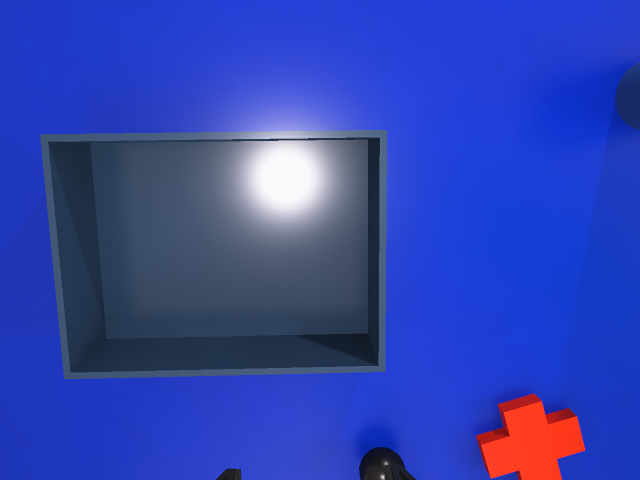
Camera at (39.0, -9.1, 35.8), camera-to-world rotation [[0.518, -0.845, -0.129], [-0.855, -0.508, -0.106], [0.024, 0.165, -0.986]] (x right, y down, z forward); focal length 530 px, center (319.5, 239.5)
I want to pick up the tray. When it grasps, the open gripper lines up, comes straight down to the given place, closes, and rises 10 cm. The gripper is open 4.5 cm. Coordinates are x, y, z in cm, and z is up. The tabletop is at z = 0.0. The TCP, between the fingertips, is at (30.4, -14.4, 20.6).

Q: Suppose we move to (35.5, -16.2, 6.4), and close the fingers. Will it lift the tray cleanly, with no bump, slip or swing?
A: No

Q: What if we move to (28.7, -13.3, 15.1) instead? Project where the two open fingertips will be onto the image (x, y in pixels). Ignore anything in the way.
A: (213, 418) and (321, 416)

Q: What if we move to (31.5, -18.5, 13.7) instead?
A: (351, 407) and (451, 404)
